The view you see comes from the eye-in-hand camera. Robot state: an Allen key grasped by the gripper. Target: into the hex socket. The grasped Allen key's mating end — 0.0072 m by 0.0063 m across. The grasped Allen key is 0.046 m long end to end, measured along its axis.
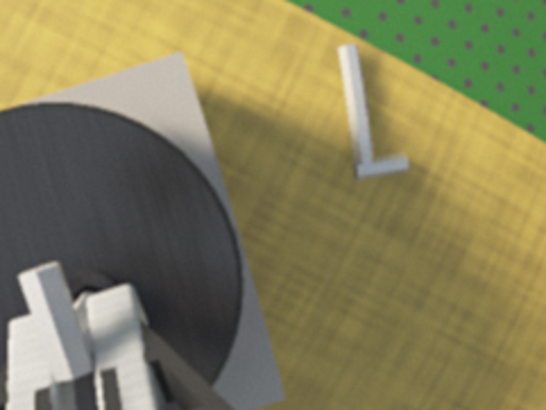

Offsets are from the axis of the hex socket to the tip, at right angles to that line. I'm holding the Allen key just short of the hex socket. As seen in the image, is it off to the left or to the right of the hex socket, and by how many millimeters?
To the right, 0.8 mm
